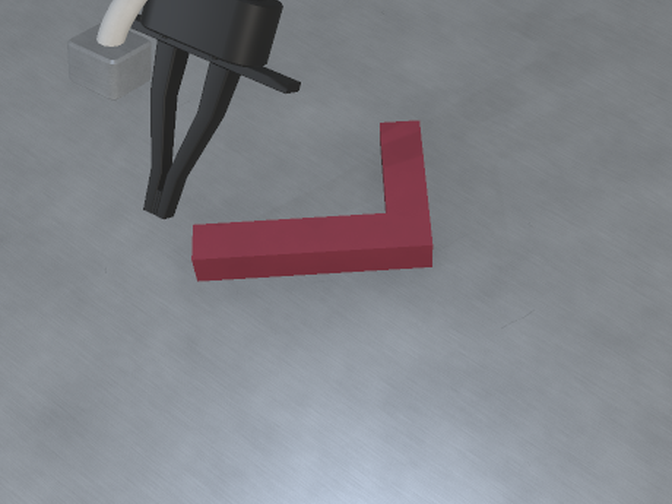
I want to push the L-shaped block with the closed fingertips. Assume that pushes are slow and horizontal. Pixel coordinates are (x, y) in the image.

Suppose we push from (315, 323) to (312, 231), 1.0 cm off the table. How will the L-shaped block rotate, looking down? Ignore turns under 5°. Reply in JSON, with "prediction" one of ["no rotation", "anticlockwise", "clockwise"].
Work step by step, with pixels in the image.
In the image, it goes mostly up.
The center of mass is at (344, 222).
The push's line passes left of the center of mass.
Pushing up, left of the center of mass, turns it clockwise.
Answer: {"prediction": "clockwise"}
